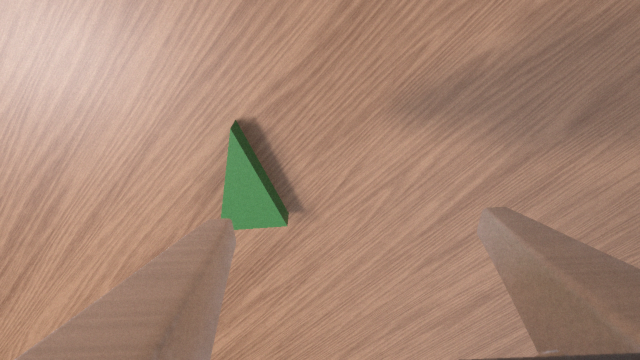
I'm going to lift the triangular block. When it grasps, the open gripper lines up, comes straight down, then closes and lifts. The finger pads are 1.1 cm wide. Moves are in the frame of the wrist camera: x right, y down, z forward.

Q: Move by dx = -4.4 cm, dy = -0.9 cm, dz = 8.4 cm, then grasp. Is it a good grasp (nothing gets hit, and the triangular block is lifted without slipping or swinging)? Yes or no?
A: Yes

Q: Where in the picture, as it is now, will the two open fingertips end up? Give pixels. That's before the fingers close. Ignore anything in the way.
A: (195, 192) and (327, 186)

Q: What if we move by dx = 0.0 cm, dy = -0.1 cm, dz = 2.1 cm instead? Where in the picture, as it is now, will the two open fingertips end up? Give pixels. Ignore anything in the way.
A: (248, 218) and (451, 210)

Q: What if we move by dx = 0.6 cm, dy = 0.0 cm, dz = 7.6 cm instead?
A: (282, 208) and (421, 202)

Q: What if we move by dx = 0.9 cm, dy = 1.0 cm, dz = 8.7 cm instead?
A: (289, 224) and (419, 219)
